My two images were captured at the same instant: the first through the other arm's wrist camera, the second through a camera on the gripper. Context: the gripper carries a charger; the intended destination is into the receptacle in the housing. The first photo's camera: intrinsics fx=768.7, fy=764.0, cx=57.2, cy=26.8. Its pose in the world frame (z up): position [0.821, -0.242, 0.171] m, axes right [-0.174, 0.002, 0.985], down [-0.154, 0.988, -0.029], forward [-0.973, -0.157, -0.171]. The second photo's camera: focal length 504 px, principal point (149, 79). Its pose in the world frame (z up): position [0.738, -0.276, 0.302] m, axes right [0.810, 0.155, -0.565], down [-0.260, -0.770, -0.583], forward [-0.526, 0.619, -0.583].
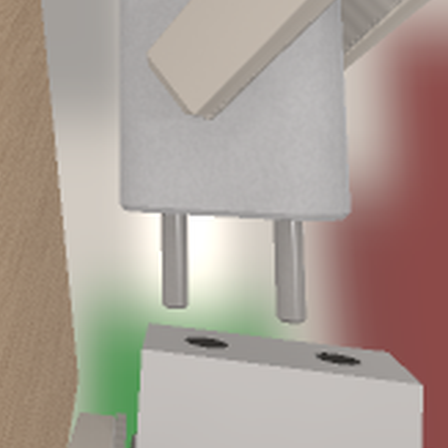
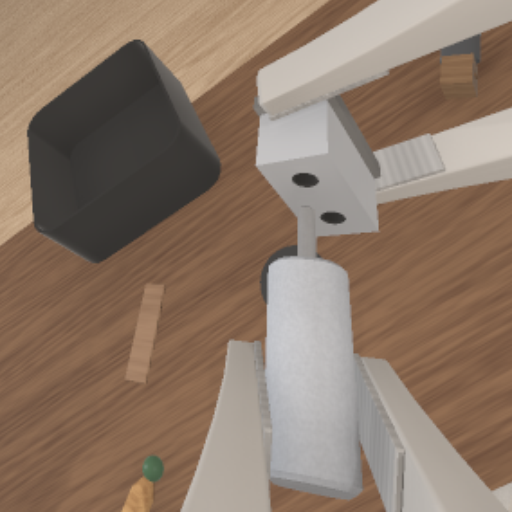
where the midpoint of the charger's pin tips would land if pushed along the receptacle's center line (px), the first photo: (230, 337)
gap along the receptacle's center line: 3.6 mm
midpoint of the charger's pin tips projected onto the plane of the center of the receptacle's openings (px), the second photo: (306, 213)

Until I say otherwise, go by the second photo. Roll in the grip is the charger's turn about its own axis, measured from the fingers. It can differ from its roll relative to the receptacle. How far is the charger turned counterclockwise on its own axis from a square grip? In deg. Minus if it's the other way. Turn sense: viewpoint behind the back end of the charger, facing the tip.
8

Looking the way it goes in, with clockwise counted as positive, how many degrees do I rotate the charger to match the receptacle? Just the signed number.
-22

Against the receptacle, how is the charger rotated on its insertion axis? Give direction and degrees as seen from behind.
Clockwise 22°
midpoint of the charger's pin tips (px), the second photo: (306, 225)
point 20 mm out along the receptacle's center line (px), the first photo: (276, 214)

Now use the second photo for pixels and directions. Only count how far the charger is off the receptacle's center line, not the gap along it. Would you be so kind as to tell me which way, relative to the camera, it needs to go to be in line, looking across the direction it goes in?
Toward the camera

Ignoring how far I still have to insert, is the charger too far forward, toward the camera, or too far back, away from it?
It's too far back.
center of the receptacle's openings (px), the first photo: (271, 350)
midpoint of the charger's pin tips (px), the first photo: (231, 313)
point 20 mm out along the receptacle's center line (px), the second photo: (319, 274)

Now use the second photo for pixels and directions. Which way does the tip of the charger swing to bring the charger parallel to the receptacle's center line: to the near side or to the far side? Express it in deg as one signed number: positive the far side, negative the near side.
4

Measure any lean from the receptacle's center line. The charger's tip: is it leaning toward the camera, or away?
toward
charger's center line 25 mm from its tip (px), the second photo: (307, 324)
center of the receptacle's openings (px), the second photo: (319, 199)

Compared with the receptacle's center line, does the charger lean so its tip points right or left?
left

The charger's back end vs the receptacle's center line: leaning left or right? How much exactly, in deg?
2 degrees right
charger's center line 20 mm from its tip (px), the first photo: (228, 185)
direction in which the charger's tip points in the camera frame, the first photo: [-0.01, 0.99, -0.17]
